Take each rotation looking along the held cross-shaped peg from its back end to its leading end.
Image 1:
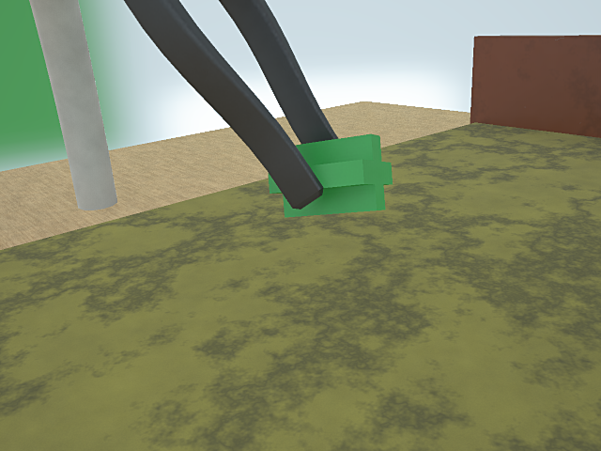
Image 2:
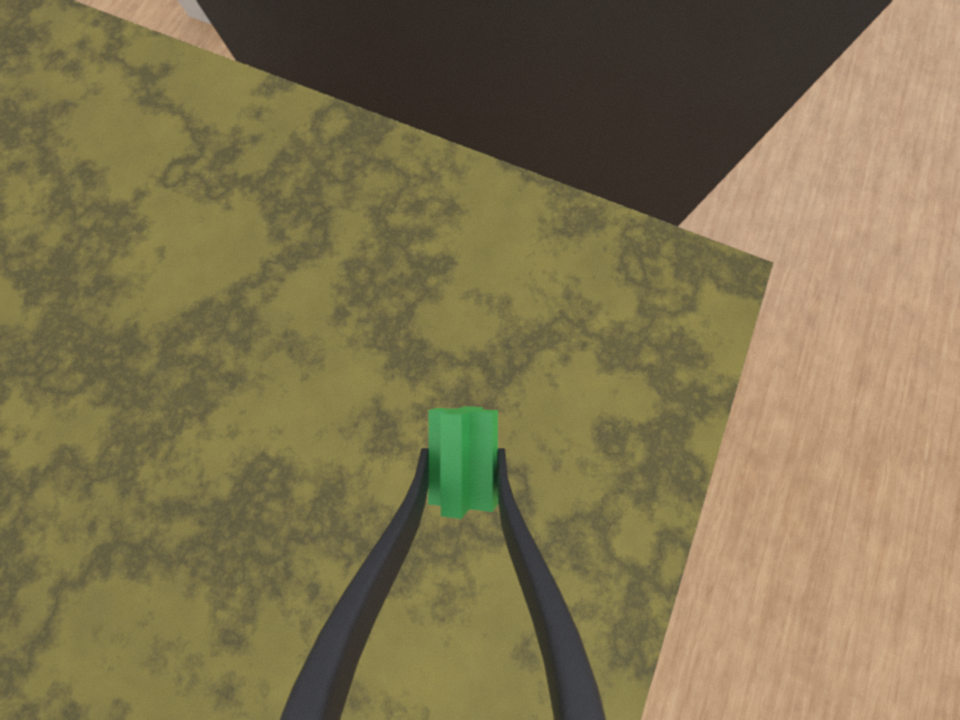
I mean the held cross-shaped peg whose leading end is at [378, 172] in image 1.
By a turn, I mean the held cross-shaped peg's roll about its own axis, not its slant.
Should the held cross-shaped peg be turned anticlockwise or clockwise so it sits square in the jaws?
clockwise
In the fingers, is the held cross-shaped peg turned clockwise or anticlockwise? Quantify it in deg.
anticlockwise, 16.5°
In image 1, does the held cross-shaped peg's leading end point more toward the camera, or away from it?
toward
